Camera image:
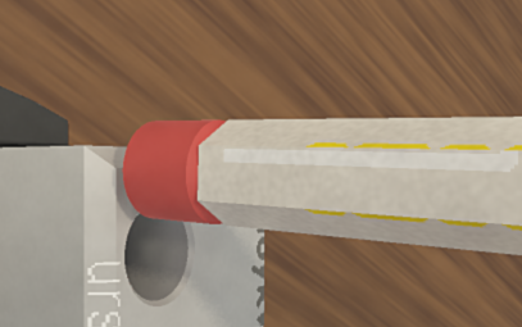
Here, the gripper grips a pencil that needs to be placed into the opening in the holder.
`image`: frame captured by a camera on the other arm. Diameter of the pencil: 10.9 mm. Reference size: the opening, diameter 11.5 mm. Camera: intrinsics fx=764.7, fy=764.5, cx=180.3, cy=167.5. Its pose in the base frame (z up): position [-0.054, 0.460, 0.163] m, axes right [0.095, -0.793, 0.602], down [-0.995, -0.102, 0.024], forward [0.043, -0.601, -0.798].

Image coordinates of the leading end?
(150, 169)

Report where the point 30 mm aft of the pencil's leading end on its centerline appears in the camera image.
(404, 180)

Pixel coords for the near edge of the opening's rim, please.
(128, 252)

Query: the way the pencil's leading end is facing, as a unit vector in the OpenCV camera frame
[-0.76, -0.03, 0.64]

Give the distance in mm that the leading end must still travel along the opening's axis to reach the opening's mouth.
1.5 mm

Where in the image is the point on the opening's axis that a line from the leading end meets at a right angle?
(171, 253)

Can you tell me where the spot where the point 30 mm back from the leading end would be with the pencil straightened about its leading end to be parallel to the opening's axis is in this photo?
(405, 169)

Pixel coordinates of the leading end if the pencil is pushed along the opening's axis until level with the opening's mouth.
(140, 169)

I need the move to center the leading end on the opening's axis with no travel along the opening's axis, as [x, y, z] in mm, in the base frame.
[-9.4, -4.5, -0.6]

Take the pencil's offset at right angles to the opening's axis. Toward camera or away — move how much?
4.4 mm away from the camera.

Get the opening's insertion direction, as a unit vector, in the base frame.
[-0.05, 0.23, -0.97]

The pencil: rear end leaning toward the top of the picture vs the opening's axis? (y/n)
No

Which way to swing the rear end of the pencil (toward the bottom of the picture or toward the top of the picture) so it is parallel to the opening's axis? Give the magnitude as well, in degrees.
Up, 1.9°

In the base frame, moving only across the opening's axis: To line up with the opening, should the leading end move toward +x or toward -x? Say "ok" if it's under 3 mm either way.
-x

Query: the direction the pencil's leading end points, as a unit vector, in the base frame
[-0.01, 0.22, -0.97]
